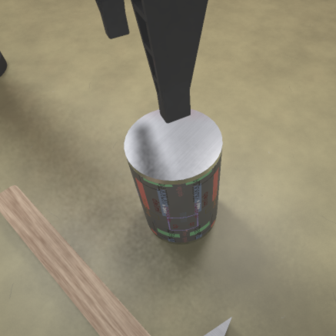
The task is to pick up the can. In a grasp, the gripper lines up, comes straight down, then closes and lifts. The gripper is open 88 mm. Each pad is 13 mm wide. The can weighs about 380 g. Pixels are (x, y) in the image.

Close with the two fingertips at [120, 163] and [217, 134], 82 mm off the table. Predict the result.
It's held firmly, and lifts cleanly.
